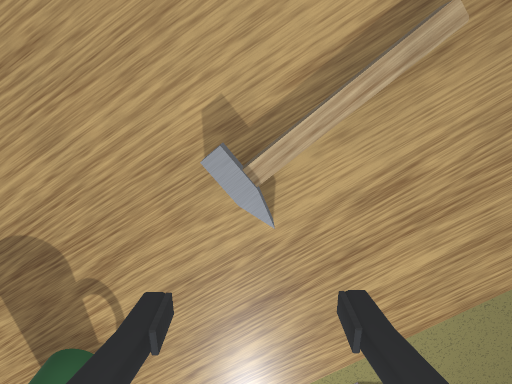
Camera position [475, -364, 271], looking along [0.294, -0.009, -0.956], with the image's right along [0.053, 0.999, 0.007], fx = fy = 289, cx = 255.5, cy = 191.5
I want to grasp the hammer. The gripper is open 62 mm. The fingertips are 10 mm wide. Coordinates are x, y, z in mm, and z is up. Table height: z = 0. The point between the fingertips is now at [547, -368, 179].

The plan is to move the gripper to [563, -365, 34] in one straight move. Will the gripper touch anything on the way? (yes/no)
no

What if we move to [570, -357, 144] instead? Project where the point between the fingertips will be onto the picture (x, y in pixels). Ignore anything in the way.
[277, 294]

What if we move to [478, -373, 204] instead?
[216, 118]
